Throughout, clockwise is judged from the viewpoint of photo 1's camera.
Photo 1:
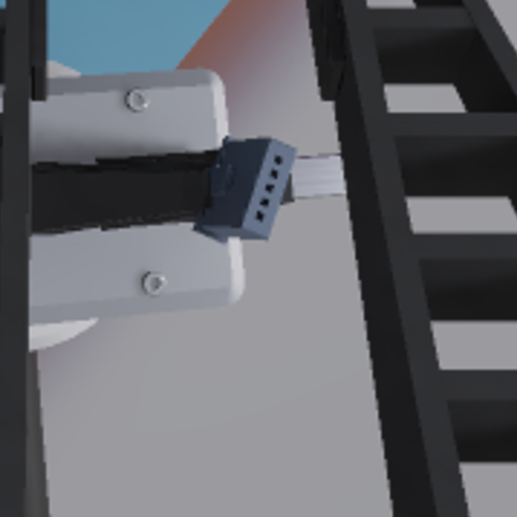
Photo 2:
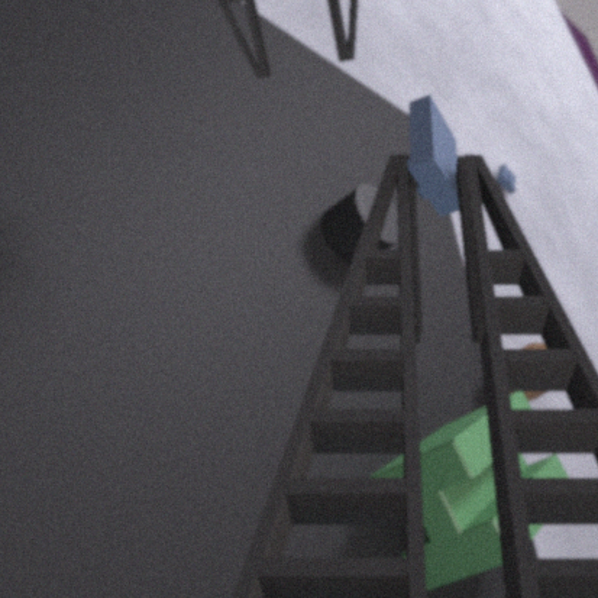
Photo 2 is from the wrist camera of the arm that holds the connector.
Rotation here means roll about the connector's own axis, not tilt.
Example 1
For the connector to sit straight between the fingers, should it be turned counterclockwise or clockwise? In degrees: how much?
counterclockwise, 26.5°
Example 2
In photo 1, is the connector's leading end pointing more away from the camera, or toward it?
toward
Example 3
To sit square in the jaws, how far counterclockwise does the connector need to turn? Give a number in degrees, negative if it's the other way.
26.5
